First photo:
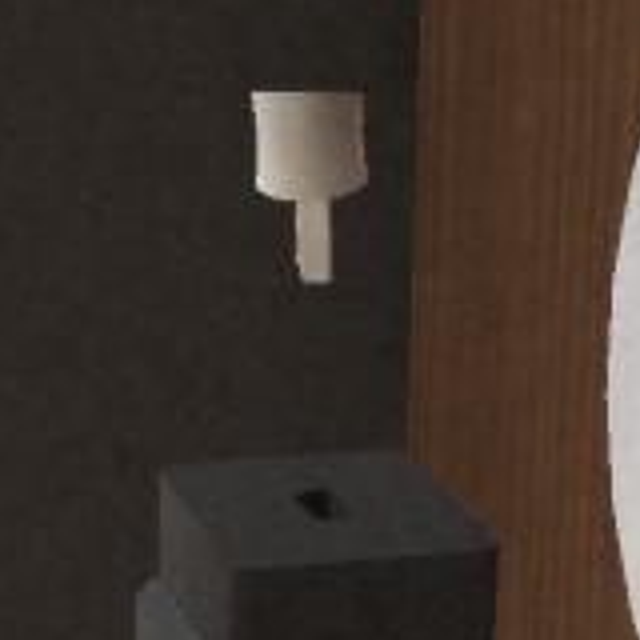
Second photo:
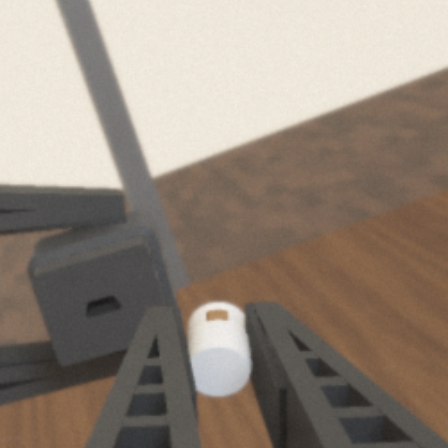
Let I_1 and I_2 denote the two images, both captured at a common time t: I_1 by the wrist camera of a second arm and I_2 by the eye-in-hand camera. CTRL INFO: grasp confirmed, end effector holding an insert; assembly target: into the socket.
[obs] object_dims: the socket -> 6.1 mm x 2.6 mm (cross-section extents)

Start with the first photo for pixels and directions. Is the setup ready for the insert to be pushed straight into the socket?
Not yet. Tilt the insert's tail end 4 deg right and 4 deg farther from the camera, pivoting on its tip. Turn it 14 deg counterclockwise, as seen from its tail end. Shift the insert 0.0009 m right and 0.0182 m closer to the camera. Then push it straight in.
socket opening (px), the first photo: [322, 505]
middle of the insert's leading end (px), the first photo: [315, 272]
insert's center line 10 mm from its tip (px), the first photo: [309, 119]
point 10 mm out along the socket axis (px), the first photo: [327, 343]
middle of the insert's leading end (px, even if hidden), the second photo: [218, 317]
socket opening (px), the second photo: [102, 306]
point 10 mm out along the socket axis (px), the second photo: [100, 323]
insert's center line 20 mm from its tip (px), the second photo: [218, 347]
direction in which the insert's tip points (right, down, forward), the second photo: [0.08, -0.23, 0.97]
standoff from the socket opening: 0.0097 m
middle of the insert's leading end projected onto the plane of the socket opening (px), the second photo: [214, 301]
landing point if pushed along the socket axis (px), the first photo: [311, 416]

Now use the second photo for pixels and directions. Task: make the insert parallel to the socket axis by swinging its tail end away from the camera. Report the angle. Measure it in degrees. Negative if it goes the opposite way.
4

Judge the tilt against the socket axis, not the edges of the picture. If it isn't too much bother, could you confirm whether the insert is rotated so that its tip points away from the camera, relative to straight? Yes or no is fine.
Yes
